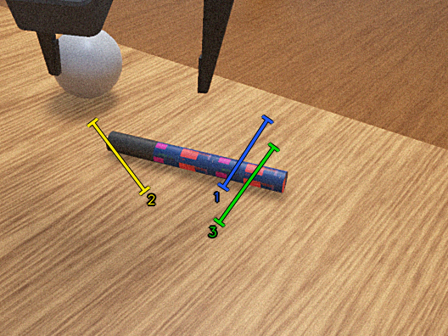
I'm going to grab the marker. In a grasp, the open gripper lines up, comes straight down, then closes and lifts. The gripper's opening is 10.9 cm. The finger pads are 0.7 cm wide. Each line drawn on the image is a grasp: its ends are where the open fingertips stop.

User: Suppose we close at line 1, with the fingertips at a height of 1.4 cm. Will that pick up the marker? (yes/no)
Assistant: no
